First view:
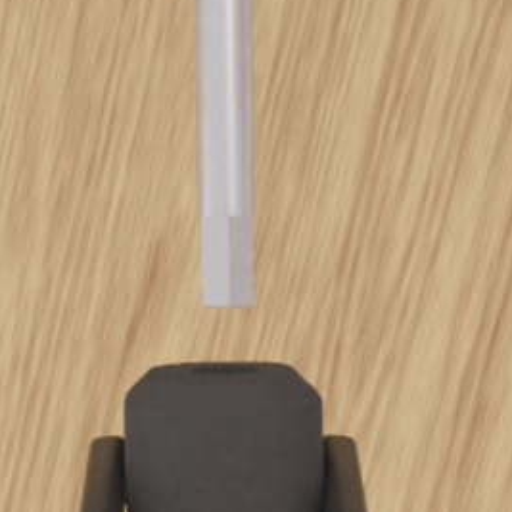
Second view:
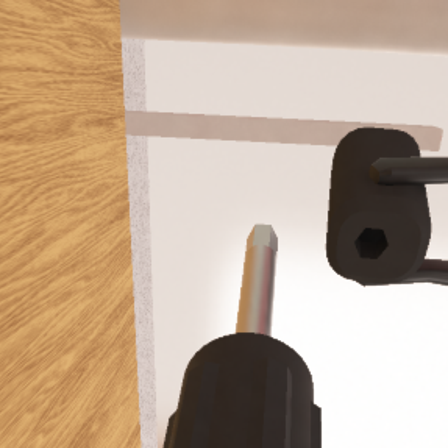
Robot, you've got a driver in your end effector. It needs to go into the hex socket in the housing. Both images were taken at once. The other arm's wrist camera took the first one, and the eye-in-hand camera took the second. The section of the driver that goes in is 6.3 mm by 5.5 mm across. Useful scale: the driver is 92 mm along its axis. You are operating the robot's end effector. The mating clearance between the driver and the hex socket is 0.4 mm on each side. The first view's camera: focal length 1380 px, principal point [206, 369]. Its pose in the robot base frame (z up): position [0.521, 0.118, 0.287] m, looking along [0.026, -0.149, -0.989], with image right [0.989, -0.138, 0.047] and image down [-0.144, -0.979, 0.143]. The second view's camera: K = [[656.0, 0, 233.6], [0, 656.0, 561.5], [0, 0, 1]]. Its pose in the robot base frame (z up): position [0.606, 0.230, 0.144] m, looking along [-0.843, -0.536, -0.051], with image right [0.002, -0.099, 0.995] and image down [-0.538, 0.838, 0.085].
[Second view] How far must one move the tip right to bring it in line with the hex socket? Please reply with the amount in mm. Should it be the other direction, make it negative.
22.3

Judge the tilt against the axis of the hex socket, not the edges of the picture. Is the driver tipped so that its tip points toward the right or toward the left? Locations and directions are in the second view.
Its tip points toward the left.

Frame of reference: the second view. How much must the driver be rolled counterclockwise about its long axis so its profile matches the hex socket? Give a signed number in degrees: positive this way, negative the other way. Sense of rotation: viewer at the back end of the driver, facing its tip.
-2

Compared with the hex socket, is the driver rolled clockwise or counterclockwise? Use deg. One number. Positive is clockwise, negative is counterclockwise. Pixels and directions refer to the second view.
-2

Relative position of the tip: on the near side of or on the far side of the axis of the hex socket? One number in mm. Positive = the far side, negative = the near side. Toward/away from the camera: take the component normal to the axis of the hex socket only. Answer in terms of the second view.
-2.2

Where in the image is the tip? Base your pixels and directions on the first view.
[227, 306]

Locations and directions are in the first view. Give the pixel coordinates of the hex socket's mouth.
[224, 370]

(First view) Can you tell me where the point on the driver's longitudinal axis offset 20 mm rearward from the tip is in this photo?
[224, 119]

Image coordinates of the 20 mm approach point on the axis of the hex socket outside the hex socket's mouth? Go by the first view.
[220, 153]

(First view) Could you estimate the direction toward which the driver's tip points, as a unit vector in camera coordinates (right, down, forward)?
[0.02, 0.99, 0.17]

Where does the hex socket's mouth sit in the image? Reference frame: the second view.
[371, 243]

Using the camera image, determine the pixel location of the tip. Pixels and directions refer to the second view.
[262, 237]

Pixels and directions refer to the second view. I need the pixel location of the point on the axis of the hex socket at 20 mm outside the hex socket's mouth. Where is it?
[372, 292]

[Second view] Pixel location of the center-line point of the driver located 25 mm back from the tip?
[256, 300]

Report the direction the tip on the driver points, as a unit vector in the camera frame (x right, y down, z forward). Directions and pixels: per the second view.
[0.07, -0.77, 0.63]

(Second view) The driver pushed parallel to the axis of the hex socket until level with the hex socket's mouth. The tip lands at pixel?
[264, 228]

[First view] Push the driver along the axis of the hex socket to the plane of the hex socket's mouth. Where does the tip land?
[228, 344]
